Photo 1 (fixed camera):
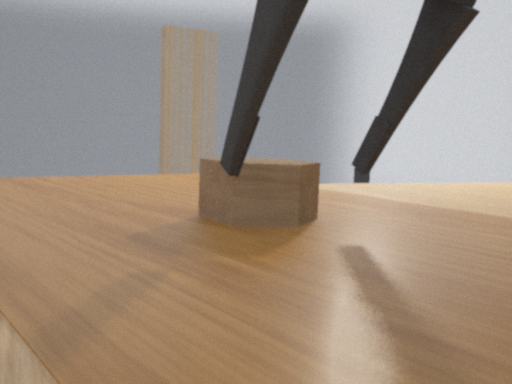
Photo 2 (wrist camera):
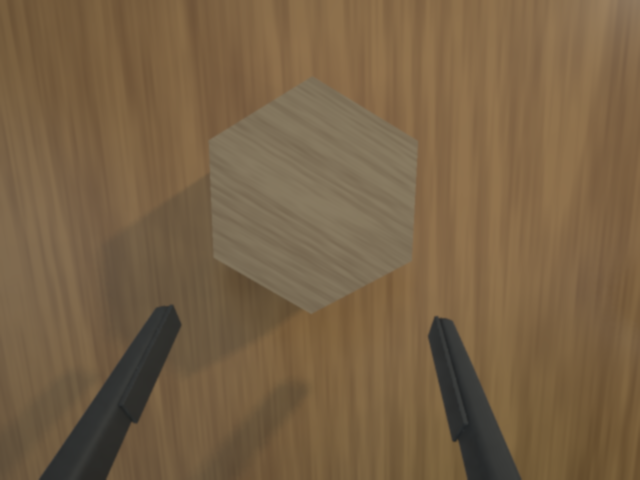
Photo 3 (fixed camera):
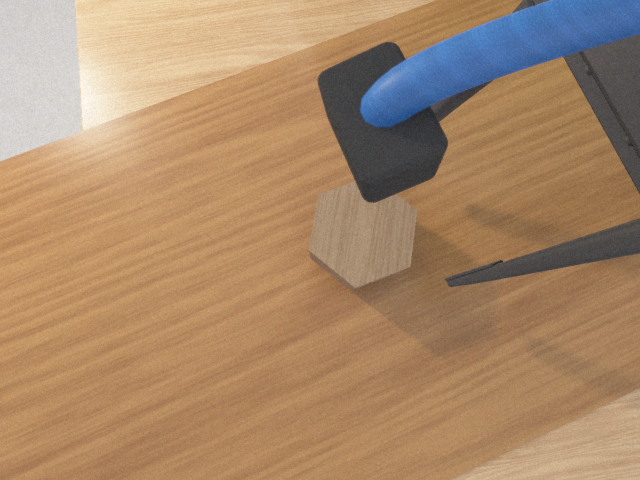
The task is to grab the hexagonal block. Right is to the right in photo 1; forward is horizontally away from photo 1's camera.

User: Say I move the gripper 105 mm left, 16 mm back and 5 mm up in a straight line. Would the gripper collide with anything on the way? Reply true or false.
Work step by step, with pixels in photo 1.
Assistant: Path of the gripper's tip: [300, 170] to [115, 155]
Height above the table: 35 mm to 40 mm
After 28 mm, a finger hits the hexagonal block at [311, 163].
Answer: true
